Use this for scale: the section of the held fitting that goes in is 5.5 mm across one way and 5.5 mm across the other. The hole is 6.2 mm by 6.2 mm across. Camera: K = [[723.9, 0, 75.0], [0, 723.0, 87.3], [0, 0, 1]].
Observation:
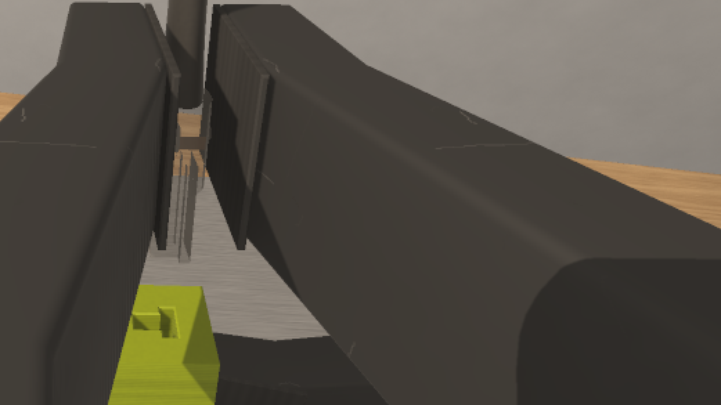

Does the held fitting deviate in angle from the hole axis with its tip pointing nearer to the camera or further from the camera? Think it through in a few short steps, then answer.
If it were straight, the held fitting would be seen about 54° from end-on
It's seen about 57° from end-on
Its rear end leans 57 - 54 = 3° further from the camera, so its tip points nearer to the camera
=> nearer
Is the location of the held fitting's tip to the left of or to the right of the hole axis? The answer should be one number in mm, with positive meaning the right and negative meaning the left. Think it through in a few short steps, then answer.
Tip at (167, 253), hole at (155, 321)
Gap along the axis ≈ 8.7 mm
Pushed straight in, it lands at (163, 299)
Its miss has a component of 6.5 px to the right
Scale that way ≈ 6.78 px/mm
Offset = 6.5 / 6.78 = 1.0 mm
=> 1.0
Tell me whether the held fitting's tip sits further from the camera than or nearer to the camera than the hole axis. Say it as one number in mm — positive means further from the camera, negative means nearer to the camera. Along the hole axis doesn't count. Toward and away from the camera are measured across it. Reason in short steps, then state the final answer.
Tip at (167, 253), hole at (155, 321)
Gap along the axis ≈ 8.7 mm
Pushed straight in, it lands at (163, 299)
Its miss has a component of 22.2 px further from the camera
Scale that way ≈ 4.55 px/mm
Offset = 22.2 / 4.55 = 4.9 mm
=> 4.9
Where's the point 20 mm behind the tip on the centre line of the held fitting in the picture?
(177, 128)
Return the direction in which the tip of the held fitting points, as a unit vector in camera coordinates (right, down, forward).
[-0.02, 0.94, 0.35]
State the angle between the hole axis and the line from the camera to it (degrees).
49
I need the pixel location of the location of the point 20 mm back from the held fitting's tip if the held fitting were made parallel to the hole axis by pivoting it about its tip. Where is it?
(178, 132)
